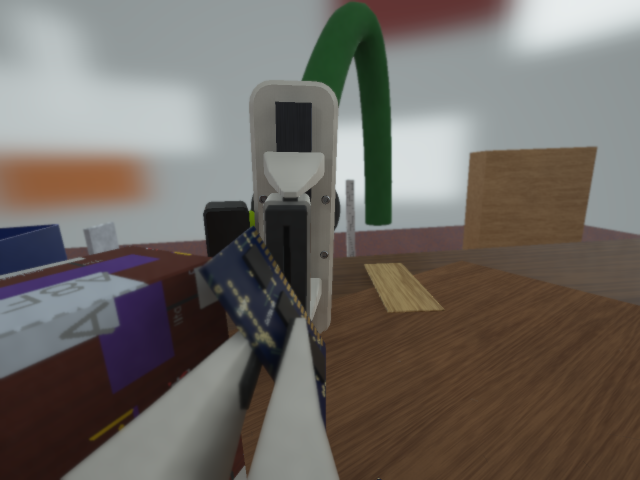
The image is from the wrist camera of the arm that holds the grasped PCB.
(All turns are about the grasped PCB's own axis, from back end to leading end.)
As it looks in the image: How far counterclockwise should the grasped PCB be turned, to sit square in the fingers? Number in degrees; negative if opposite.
-29

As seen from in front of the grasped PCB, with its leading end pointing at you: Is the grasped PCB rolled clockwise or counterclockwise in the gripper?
clockwise

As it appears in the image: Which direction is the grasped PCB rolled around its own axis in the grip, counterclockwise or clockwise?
counterclockwise

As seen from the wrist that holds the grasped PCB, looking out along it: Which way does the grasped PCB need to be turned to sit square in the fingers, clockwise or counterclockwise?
clockwise
